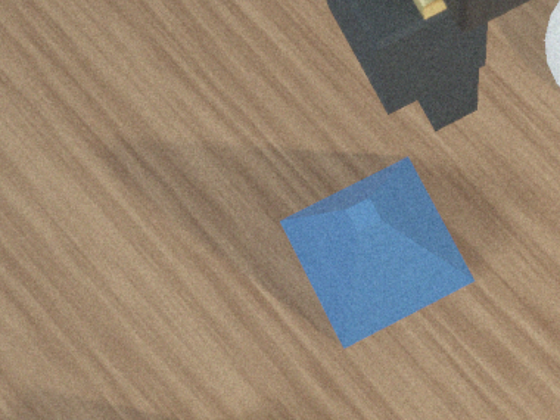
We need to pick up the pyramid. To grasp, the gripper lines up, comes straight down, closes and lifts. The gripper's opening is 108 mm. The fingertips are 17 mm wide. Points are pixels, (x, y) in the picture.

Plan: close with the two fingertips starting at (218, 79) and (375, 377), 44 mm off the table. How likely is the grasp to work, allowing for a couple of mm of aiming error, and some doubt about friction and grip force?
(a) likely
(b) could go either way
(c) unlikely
c
